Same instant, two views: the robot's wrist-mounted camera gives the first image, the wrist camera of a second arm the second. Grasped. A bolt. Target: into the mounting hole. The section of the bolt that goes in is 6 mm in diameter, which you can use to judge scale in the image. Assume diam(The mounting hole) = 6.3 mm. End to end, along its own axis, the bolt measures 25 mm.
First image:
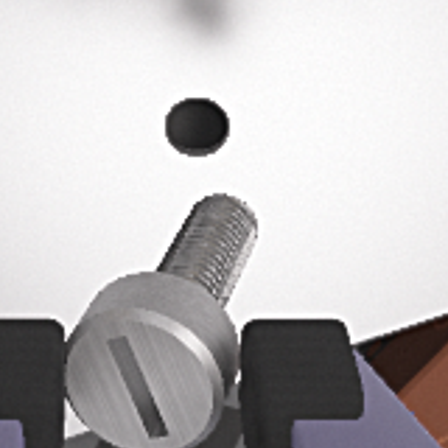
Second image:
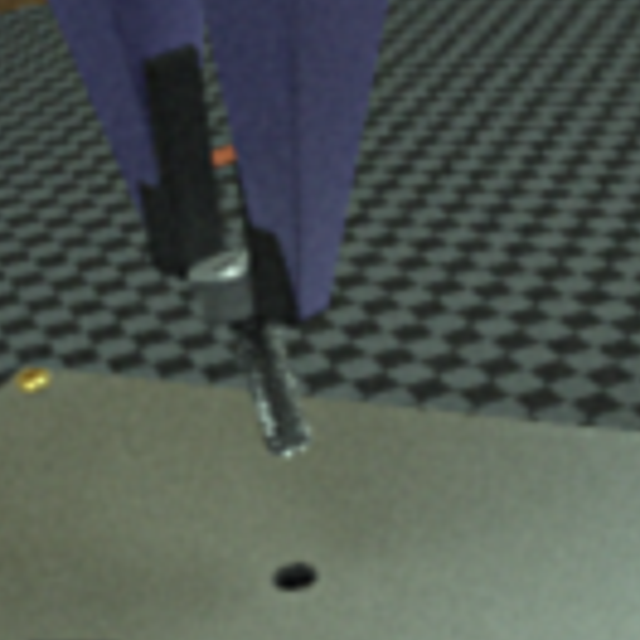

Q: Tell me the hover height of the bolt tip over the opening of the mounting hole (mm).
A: 21 mm
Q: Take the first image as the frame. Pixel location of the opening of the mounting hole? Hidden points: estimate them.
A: (197, 127)
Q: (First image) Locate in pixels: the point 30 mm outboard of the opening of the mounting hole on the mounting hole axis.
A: (194, 286)
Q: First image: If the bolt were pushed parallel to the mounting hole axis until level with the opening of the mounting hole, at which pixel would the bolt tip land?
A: (221, 121)
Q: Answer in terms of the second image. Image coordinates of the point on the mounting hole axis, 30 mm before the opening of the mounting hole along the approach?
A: (264, 380)
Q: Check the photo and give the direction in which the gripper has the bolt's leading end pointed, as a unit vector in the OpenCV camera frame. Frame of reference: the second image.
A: [0.25, 0.90, 0.36]
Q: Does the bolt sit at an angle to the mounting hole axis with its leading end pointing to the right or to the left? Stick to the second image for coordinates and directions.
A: right
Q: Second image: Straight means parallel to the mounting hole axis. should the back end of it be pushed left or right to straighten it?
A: right
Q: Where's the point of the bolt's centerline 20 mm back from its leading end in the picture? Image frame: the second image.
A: (243, 297)
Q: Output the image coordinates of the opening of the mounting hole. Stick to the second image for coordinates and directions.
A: (295, 576)
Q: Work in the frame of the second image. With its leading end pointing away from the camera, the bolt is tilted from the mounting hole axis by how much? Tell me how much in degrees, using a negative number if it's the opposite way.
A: -11
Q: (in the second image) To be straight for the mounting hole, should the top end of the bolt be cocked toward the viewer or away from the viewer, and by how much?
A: Toward the viewer, 11°
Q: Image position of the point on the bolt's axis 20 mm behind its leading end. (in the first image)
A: (157, 351)
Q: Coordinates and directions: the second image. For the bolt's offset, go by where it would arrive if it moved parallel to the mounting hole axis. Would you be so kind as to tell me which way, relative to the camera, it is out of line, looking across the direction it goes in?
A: Toward the camera
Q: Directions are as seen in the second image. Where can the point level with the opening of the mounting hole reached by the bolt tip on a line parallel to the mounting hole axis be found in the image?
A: (310, 580)
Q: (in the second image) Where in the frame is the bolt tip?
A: (290, 446)
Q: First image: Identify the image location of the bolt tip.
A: (224, 224)
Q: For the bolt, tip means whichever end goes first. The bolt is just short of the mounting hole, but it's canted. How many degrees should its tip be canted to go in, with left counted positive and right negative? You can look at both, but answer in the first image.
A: +14°
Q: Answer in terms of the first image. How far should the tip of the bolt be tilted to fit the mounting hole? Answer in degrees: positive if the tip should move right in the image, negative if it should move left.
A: -14°
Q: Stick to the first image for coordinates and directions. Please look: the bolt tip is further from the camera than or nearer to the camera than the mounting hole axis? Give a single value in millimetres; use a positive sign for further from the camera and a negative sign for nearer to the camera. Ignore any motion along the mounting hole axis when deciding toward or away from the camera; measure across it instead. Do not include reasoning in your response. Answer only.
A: -1
